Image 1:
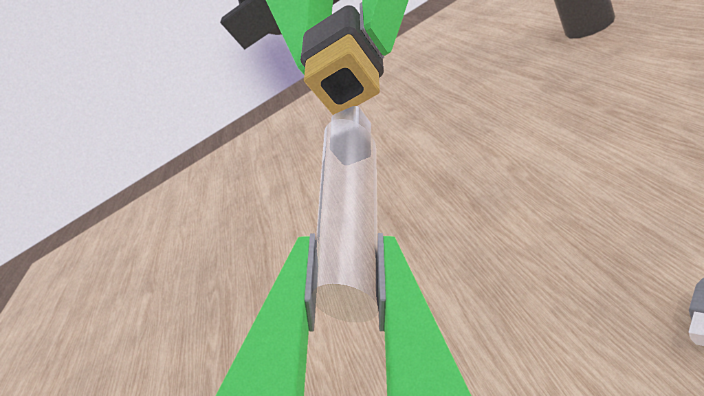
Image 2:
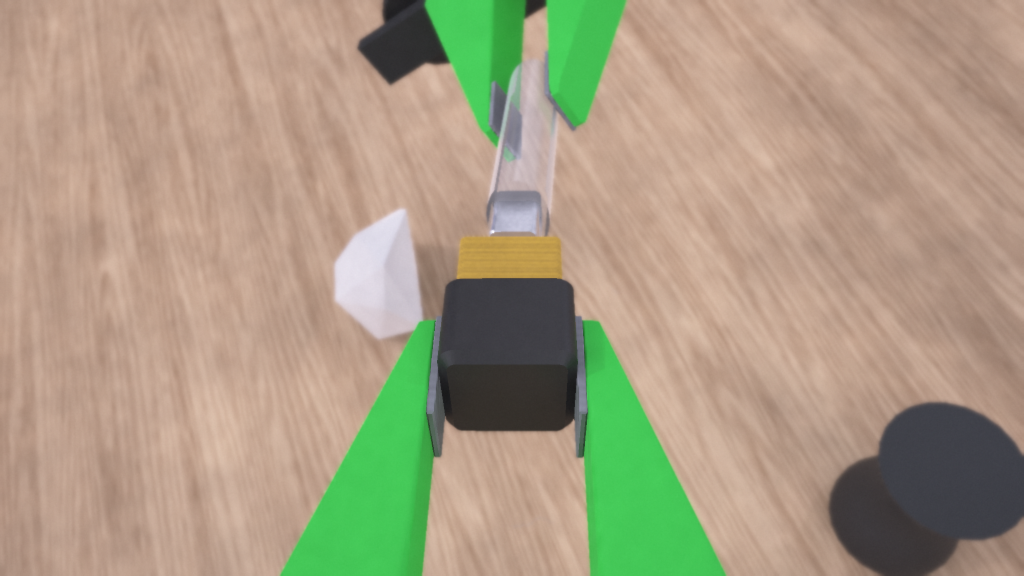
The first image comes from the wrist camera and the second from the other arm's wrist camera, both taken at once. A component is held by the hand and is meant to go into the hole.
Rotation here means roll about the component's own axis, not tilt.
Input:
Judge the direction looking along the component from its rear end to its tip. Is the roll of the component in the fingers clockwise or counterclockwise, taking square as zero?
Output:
Counterclockwise

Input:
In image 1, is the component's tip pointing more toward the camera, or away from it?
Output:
Away
